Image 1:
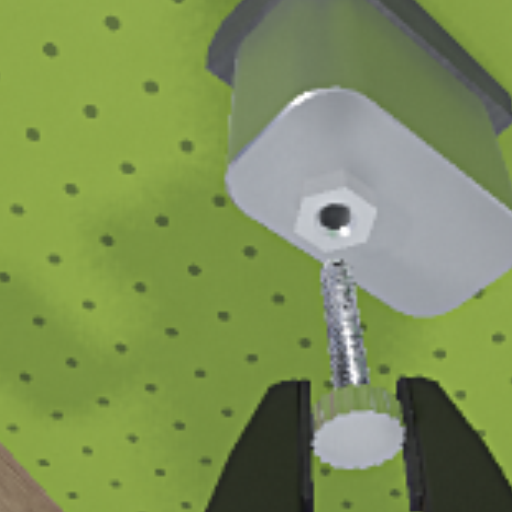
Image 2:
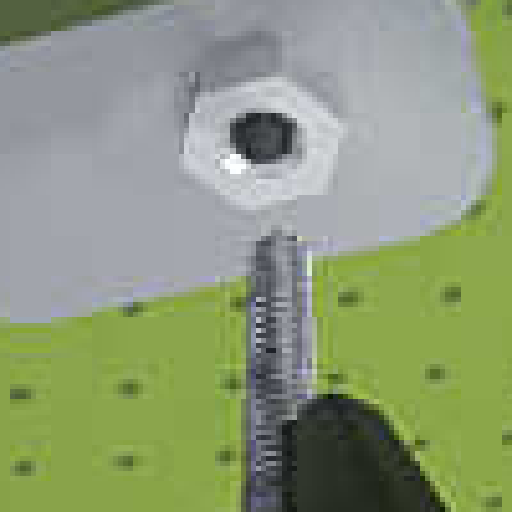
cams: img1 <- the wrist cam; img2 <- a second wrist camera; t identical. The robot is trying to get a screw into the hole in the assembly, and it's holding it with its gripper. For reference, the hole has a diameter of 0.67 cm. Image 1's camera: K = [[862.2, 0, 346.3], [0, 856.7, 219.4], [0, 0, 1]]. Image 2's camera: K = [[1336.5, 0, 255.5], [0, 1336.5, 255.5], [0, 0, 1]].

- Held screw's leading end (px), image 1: (335, 269)
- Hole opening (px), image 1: (335, 220)
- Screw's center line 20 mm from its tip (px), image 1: (346, 350)
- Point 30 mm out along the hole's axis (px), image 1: (343, 331)
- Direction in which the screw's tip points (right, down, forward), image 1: [-0.10, -0.63, 0.77]
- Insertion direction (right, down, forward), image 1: [-0.06, -0.64, 0.76]
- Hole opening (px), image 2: (262, 145)
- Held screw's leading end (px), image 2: (279, 252)
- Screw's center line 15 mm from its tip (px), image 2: (279, 378)
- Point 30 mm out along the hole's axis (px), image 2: (261, 363)
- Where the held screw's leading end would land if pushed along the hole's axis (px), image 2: (278, 146)
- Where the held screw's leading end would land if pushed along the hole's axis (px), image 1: (331, 215)

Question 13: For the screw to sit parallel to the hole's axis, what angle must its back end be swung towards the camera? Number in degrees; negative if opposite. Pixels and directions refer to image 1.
-1

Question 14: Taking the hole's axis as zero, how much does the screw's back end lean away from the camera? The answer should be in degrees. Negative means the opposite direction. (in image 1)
-1

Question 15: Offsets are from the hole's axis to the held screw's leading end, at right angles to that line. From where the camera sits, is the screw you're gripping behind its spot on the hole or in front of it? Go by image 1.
In front

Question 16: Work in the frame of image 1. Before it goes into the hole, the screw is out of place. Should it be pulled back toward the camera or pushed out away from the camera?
Pushed out
